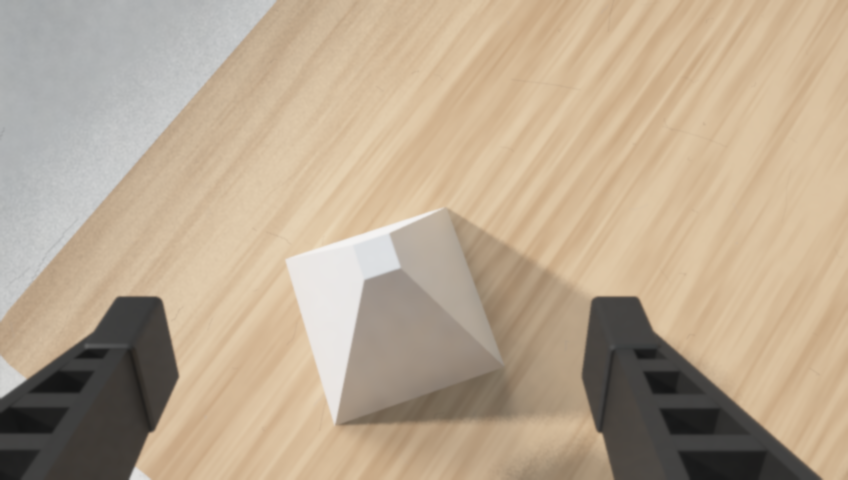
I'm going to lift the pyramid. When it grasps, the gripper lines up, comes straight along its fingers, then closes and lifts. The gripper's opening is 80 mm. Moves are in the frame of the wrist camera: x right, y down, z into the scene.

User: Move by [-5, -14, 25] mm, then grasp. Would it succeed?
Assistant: Yes.

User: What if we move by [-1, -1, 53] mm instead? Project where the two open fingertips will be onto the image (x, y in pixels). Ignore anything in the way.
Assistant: [237, 308] and [536, 308]

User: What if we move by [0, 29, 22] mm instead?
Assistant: [205, 456] and [563, 457]

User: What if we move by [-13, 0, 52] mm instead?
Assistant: [191, 312] and [493, 312]

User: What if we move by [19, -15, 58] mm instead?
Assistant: [313, 255] and [606, 255]
